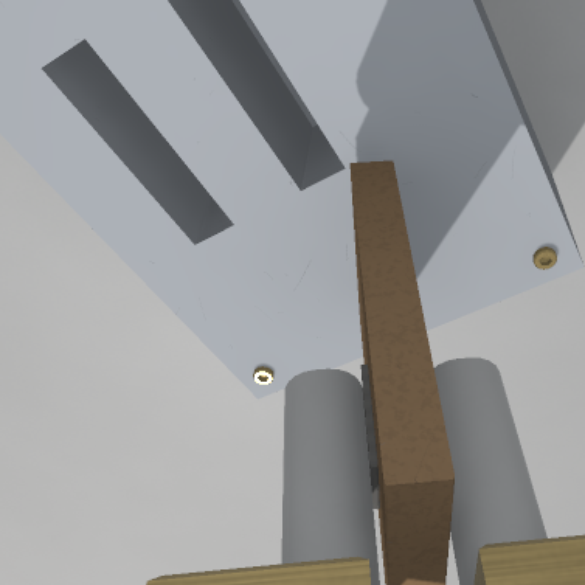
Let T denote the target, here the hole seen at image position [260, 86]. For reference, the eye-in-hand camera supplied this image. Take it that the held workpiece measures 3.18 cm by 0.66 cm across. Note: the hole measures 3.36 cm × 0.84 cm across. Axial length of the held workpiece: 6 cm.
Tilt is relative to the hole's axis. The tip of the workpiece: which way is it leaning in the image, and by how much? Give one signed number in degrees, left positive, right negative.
5.7°

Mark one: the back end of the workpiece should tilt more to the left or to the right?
left

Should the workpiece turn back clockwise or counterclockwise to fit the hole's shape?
counterclockwise

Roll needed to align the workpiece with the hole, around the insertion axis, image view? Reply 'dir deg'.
ccw 27.4

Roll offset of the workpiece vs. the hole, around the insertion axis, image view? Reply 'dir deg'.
cw 27.4

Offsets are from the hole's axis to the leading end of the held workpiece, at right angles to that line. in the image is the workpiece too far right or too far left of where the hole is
too far right

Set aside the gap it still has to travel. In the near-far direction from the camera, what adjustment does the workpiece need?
Move it nearer the camera.

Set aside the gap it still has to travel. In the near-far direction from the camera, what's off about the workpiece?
It's too far from the camera.

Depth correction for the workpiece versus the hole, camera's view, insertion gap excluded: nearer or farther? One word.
nearer
